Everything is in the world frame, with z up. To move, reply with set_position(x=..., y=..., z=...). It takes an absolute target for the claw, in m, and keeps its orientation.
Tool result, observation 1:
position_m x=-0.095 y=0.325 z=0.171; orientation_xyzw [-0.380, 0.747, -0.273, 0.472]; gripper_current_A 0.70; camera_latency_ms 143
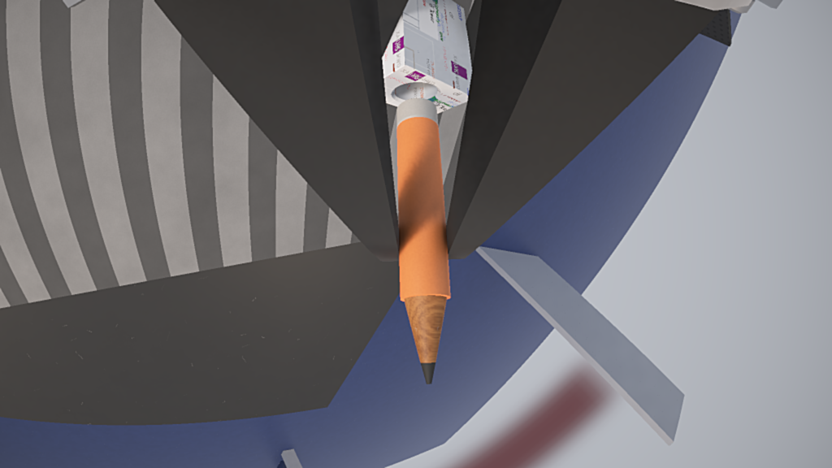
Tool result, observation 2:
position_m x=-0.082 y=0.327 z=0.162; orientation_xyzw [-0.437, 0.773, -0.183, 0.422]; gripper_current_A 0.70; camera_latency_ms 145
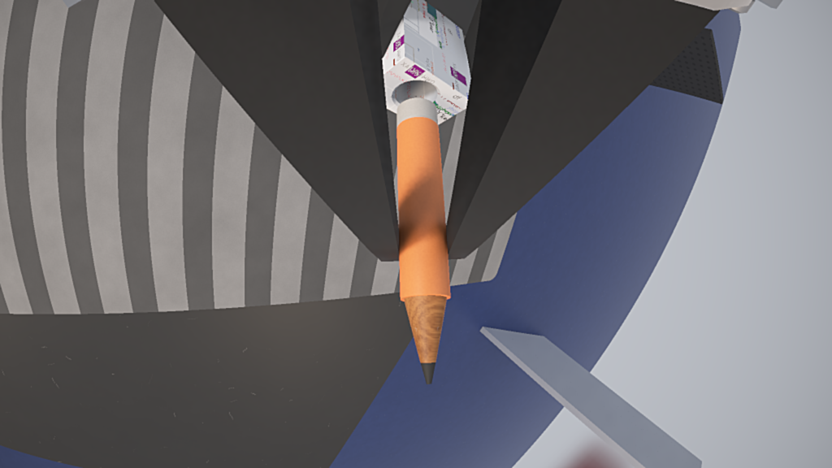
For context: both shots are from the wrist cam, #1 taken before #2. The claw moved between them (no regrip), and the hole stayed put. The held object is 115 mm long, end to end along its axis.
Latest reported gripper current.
0.70 A
